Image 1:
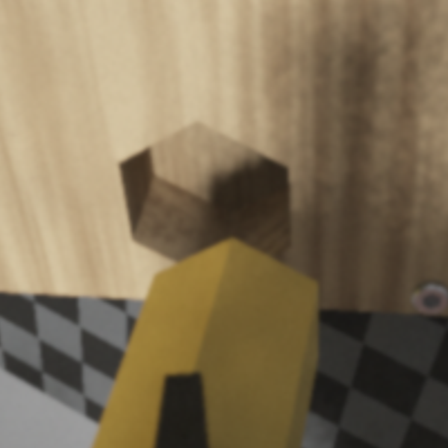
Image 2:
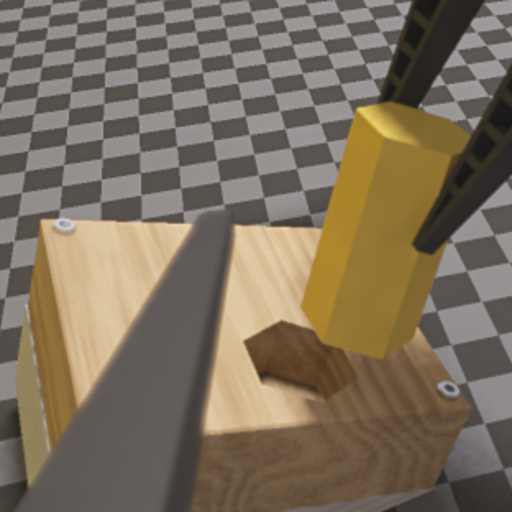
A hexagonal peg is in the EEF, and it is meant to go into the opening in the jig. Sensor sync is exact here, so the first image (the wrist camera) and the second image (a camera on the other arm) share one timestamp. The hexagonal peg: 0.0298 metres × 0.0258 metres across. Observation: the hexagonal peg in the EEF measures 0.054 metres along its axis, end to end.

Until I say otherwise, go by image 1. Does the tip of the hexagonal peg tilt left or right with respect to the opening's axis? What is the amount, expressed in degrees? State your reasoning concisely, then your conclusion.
Tip at (237, 316)
20 mm back along its center line: (214, 402)
If it were straight, that would be at (216, 409)
The difference has a component of 3.6 px left
At about 6.74 px/mm, that's 3.6 / 6.74 = 0.5 mm
Its tail end leans asin(0.5 / 20) = 1° that way, so its tip points right
Final answer: Right, 1 deg
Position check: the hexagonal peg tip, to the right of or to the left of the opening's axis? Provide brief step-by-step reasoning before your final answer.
Tip at (237, 316), opening at (206, 206)
Gap along the axis ≈ 18.0 mm
Pushed straight in, it lands at (254, 242)
Its miss has a component of 55.5 px right
Scale that way ≈ 5.95 px/mm
Offset = 55.5 / 5.95 = 9.3 mm
Final answer: Right
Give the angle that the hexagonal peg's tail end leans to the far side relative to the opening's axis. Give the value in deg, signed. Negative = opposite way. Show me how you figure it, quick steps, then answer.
If it were straight, the hexagonal peg would be seen about 45° from end-on
It's seen about 40° from end-on
Its tail end leans 45 - 40 = 5° to the near side, so its tip points to the far side
Final answer: -5
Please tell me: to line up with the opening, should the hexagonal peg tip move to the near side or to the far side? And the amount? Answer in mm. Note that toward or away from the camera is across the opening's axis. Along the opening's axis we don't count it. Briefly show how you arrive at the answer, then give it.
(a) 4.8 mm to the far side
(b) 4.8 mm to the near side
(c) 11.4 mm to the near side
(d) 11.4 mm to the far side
Image 1: tip at (237, 316), opening at (206, 206)
Image 2: tip at (357, 323), opening at (300, 359)
Let g be the gap along the axis, d the offset away from image 1's camera, and s the offset to the right in image 1
s ≈ 9.3 mm
In image 1 it looks 14.9 mm out along the axis: 0.64 g + 0.77 d - 0.03 s = 14.9
In image 2 it looks 13.0 mm out along the axis: 0.78 g - 0.59 d + 0.19 s = 13.0
Solving: g = 18.0 mm, d = 4.8 mm
Final answer: b
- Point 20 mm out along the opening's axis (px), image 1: (183, 288)
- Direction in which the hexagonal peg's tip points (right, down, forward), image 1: [0.21, -0.74, 0.64]
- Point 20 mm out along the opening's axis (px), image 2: (321, 299)
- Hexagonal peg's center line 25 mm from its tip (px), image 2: (384, 237)
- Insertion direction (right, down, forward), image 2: [-0.31, 0.83, 0.46]
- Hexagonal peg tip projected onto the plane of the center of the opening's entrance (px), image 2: (336, 376)
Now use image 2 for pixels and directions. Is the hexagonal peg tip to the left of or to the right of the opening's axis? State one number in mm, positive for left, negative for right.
-10.4
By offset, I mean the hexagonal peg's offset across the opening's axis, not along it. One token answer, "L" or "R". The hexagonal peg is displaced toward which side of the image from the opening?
R
